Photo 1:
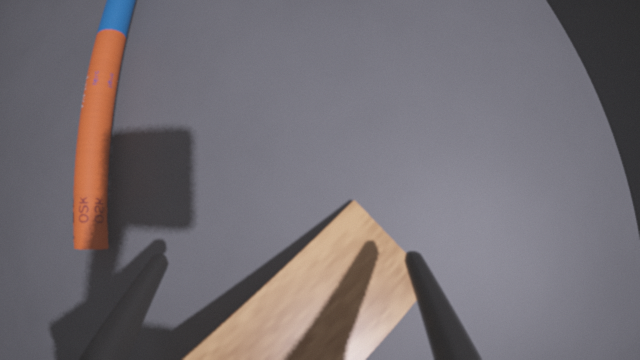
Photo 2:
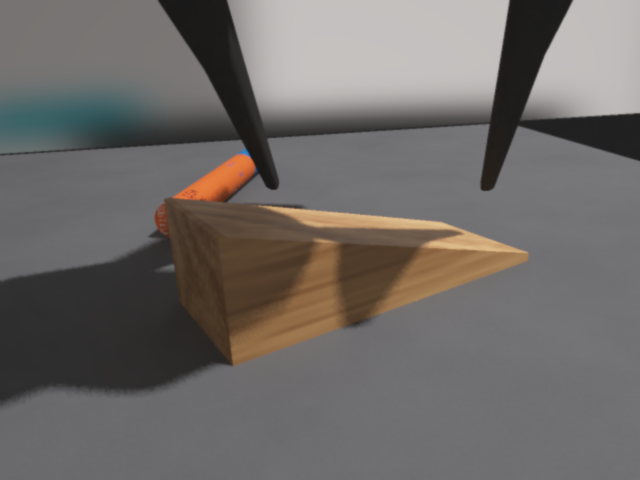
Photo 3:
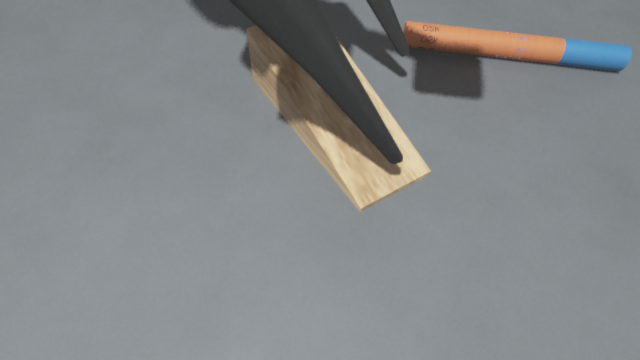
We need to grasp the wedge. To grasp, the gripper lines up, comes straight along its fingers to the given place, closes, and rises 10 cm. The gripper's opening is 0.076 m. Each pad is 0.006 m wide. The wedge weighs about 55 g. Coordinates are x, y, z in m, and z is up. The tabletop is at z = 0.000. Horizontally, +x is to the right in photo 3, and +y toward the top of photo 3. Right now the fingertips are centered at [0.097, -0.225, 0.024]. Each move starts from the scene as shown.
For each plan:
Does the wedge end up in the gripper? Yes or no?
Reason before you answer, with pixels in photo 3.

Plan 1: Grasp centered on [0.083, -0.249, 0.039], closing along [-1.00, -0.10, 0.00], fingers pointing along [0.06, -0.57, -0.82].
Open fingertips: [295, 114] and [467, 107]
Their height above the table: 0.039 m
Way in: clear.
Between the pads: nothing. They close 0.030 m to the side of it.
Answer: No

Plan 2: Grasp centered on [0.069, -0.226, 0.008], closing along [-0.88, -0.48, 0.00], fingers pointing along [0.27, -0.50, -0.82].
Open fingertips: [277, 147] and [400, 101]
Their height above the table: 0.008 m
Way in: clear.
The fingers overlap it by 0.017 m from their tips.
Width at the pads: 0.043 m
Once gripped, the pads press on it about 5° from head-on.
Weight: about 55 g
Center of mass: [318, 90]
The pads can hold that.
Answer: Yes
